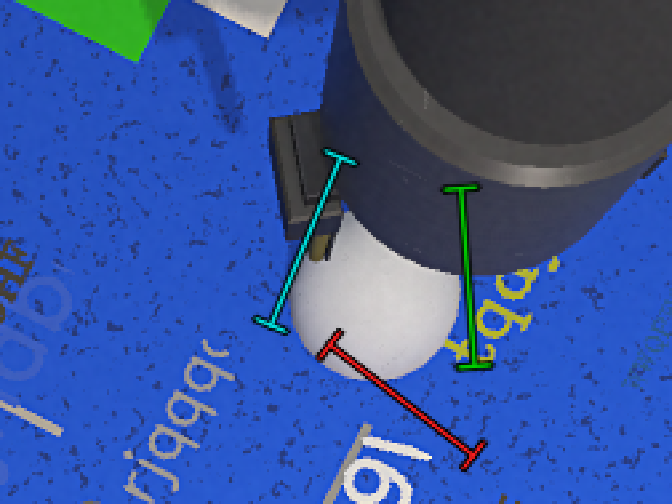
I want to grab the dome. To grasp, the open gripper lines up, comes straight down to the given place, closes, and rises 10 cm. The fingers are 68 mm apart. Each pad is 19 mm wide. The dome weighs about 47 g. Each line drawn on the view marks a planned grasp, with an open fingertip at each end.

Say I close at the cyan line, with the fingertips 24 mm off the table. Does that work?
No
